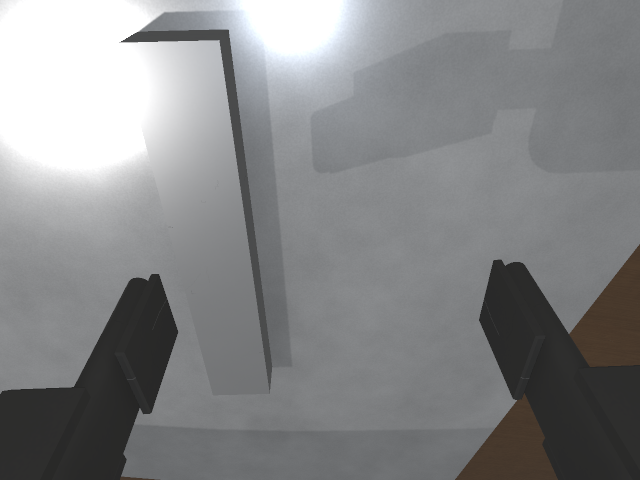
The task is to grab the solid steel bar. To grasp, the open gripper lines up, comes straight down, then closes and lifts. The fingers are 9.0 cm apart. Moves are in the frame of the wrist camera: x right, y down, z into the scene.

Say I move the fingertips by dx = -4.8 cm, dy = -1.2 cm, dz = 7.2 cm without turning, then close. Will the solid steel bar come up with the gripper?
Yes

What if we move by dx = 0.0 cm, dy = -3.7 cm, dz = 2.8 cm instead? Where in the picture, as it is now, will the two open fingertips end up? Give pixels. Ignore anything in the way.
(197, 185) and (454, 174)

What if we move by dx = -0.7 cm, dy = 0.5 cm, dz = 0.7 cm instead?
(155, 315) and (452, 303)

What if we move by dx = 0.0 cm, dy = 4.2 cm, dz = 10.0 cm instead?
(236, 356) and (410, 349)

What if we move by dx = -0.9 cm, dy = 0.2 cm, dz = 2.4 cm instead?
(168, 298) and (432, 287)
